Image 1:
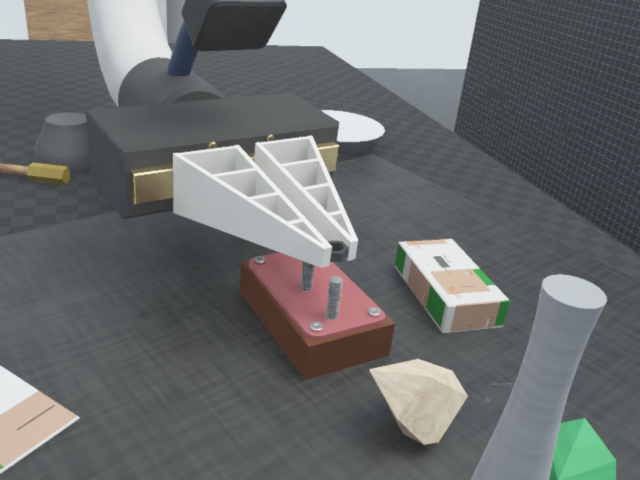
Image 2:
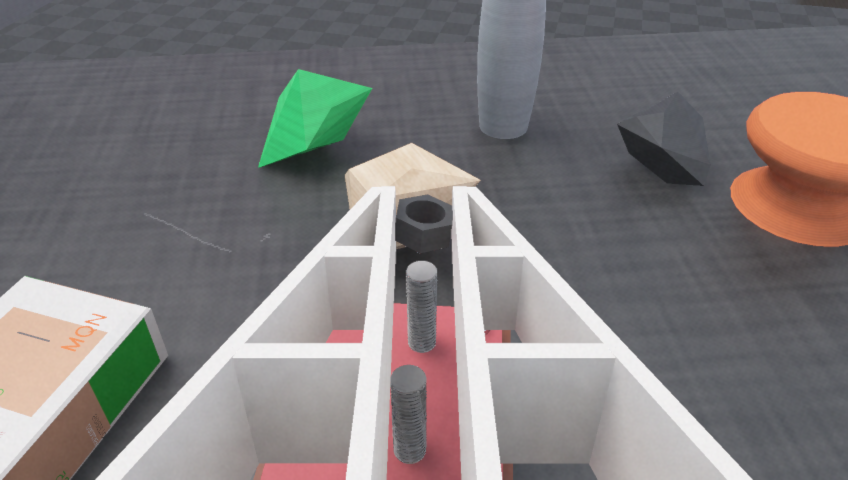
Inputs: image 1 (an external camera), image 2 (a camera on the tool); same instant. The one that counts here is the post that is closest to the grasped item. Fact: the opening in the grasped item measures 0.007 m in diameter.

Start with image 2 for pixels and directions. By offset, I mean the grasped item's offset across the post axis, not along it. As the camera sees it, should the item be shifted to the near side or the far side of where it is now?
the far side

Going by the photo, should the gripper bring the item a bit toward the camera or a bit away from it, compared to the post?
A bit away from the camera, 2.4 mm.

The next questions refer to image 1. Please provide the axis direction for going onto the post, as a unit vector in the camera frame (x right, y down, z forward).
[-0.09, 0.88, 0.47]

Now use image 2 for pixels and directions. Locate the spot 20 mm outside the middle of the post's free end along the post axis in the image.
(421, 183)

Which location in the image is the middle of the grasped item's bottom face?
(422, 235)

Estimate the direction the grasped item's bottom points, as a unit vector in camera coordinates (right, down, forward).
[-0.10, 0.79, 0.60]

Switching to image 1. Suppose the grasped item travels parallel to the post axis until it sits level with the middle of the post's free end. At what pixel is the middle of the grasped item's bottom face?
(332, 276)

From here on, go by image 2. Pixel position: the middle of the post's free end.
(421, 270)

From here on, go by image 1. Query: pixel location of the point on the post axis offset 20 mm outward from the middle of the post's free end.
(340, 239)

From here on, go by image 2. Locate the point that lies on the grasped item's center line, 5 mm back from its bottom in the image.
(425, 212)

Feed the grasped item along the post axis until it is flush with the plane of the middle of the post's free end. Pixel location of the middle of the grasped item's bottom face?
(422, 279)

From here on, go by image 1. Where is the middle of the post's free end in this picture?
(336, 279)

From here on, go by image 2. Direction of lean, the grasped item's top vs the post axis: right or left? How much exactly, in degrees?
6° right

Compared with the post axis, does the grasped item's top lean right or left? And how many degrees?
6° right

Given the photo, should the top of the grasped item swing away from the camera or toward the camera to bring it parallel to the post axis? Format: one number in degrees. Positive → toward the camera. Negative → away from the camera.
3

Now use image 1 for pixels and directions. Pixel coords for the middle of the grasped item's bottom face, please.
(335, 256)

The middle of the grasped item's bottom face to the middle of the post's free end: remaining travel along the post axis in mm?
10.6 mm

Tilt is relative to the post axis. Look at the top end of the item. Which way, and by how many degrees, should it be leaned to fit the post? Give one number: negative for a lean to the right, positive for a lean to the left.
-3°
